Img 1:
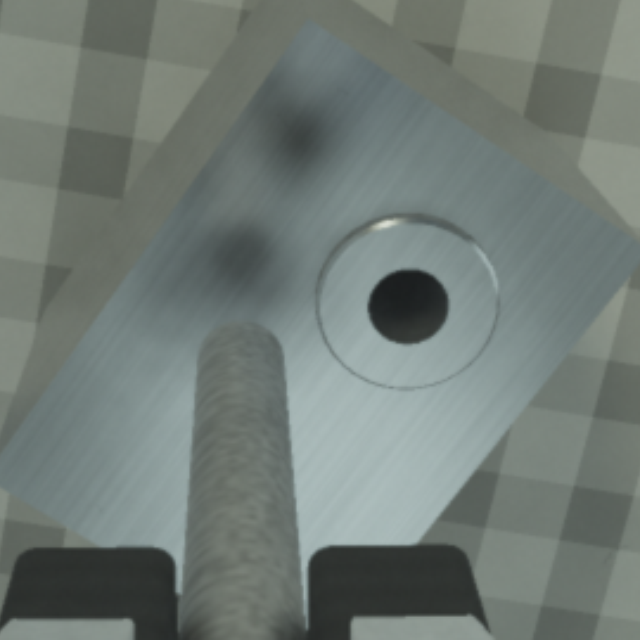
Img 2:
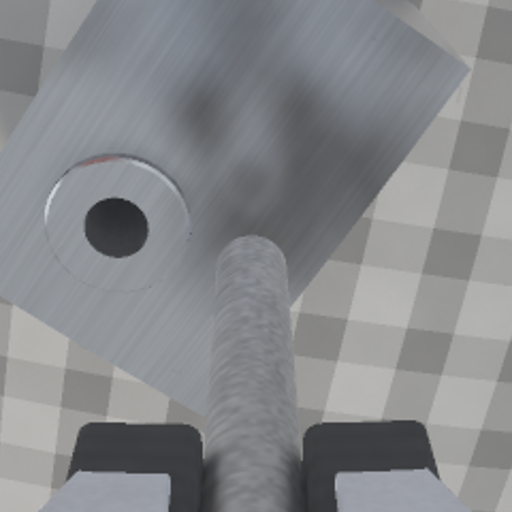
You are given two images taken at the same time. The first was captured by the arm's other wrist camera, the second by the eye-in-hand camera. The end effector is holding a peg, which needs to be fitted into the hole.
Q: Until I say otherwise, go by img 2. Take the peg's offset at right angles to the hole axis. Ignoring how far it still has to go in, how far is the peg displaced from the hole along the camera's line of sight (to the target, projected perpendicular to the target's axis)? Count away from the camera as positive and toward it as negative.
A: -2.8 mm

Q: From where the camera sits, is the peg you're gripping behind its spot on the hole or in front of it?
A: In front

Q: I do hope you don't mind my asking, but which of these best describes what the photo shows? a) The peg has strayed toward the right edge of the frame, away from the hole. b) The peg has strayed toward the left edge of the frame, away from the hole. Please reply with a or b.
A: a

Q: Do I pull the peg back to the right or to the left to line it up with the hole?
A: left
